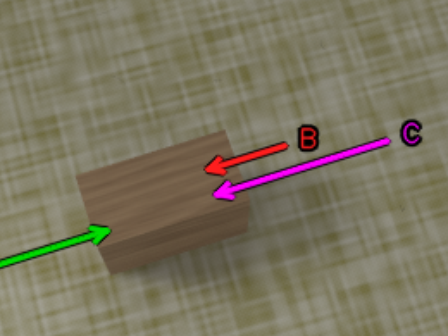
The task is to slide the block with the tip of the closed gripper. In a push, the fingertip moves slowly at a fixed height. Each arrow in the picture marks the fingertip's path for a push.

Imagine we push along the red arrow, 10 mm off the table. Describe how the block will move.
It slides, and turns counterclockwise by about 15° (seen from above).
